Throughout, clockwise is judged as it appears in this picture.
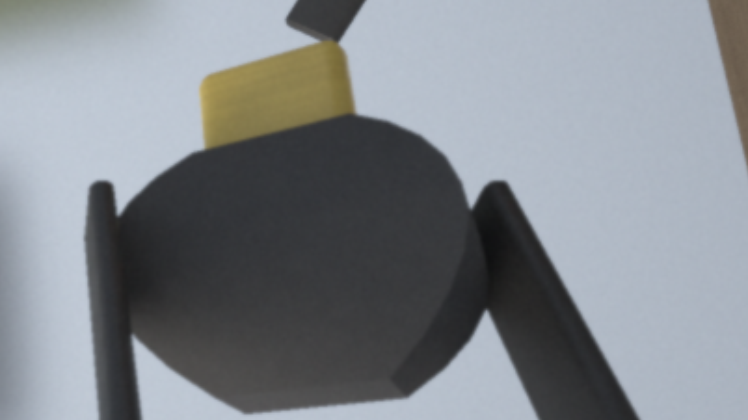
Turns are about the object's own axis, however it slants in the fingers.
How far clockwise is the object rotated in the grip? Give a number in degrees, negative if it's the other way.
-31
